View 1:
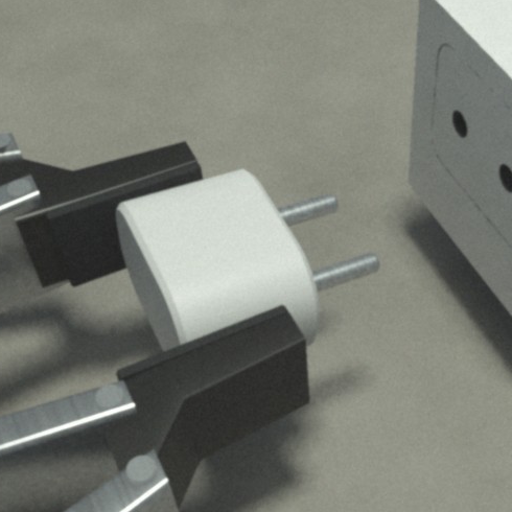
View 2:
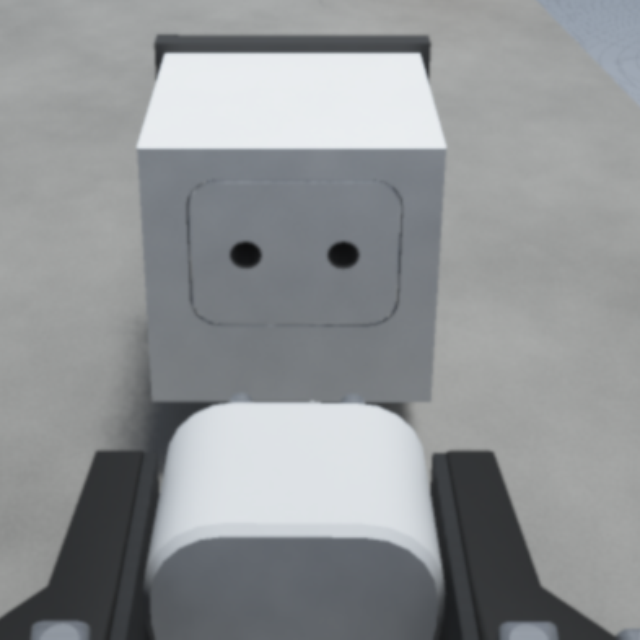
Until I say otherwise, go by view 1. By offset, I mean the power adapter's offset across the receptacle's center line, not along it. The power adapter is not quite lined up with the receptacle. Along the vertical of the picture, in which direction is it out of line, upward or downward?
Downward
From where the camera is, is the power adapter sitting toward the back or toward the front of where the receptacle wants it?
back
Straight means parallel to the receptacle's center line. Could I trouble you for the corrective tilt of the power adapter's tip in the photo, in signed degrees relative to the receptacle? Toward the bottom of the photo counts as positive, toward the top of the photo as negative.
-3°
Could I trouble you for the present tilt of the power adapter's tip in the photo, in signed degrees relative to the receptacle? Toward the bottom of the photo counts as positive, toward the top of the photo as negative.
+3°
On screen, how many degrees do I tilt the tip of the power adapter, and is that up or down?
3°, up
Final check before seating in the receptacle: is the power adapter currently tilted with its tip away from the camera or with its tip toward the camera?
It is tilted with its tip 3° away from the camera.
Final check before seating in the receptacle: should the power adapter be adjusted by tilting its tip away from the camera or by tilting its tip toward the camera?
It should be adjusted by tilting its tip 3° toward the camera.
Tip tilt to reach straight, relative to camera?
3° toward the camera.
